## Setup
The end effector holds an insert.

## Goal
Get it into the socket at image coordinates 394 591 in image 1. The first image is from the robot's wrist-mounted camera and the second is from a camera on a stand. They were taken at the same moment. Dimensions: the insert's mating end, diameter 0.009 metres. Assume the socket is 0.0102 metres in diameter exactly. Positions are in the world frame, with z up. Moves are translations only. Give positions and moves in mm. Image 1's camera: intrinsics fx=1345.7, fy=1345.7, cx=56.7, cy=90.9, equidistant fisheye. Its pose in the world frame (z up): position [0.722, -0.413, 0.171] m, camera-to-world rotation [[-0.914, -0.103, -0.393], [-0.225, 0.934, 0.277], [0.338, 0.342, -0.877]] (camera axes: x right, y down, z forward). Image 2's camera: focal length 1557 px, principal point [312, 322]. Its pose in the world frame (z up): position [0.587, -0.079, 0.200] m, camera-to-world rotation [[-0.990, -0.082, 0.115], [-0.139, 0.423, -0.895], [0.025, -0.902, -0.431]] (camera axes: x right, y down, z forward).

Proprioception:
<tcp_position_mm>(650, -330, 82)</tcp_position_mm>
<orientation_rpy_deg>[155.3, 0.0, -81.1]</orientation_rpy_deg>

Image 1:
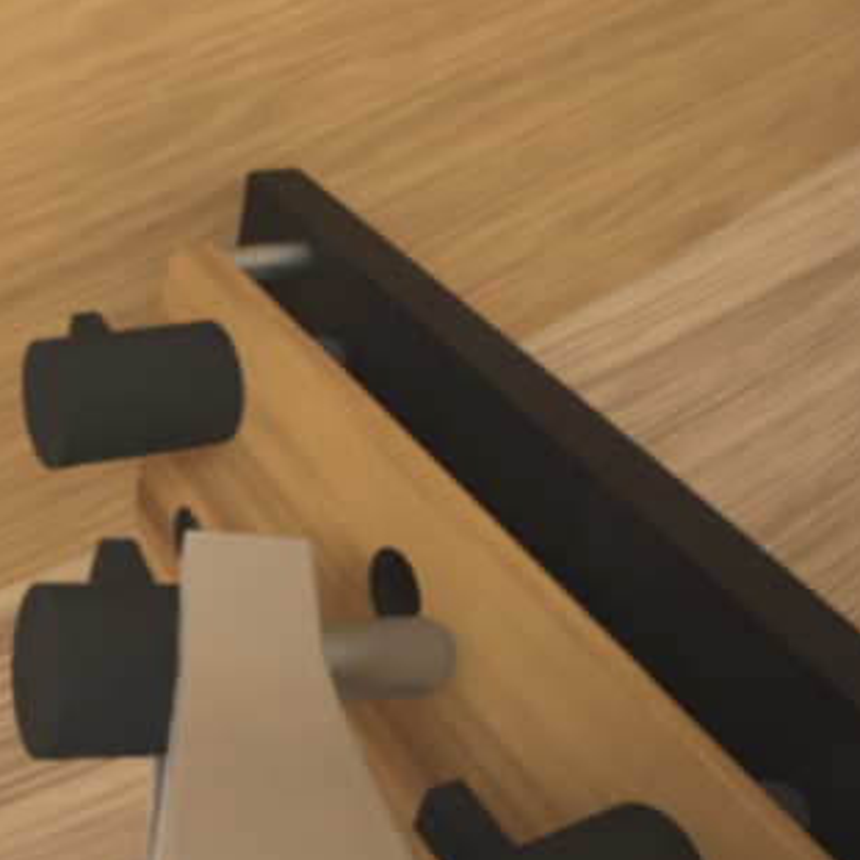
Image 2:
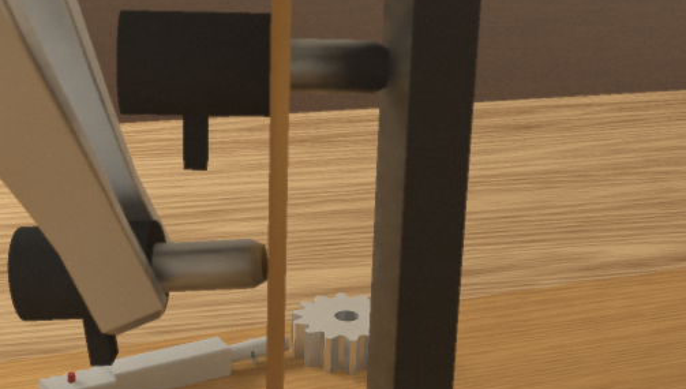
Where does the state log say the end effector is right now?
(650, -330, 82)
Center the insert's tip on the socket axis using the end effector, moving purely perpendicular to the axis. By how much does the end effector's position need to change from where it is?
(0, 0, -11)
